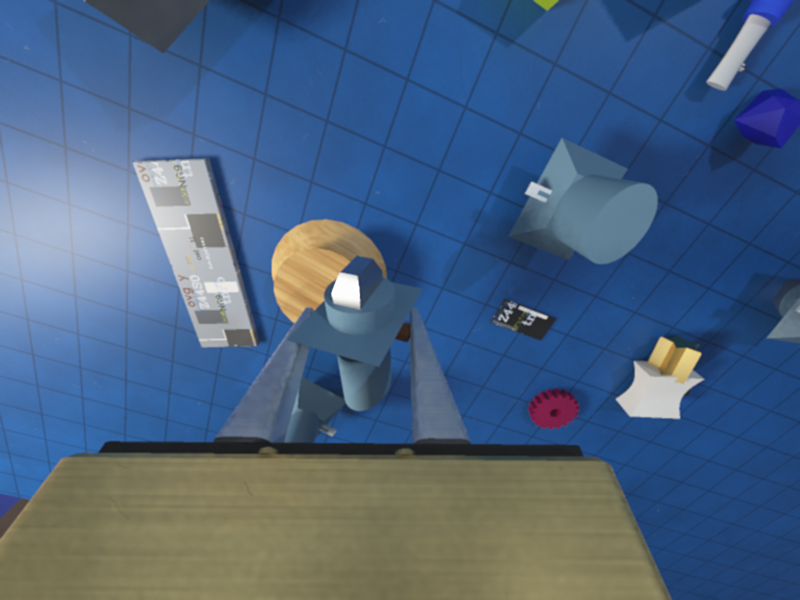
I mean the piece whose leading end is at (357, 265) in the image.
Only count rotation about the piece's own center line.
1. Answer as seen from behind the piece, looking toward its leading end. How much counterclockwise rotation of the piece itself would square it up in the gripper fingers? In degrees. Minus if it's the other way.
-20
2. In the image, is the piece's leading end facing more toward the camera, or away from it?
toward
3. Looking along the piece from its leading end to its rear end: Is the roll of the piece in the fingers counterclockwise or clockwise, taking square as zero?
clockwise
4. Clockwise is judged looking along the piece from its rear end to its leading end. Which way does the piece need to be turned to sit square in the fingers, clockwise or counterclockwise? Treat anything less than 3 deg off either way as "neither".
clockwise
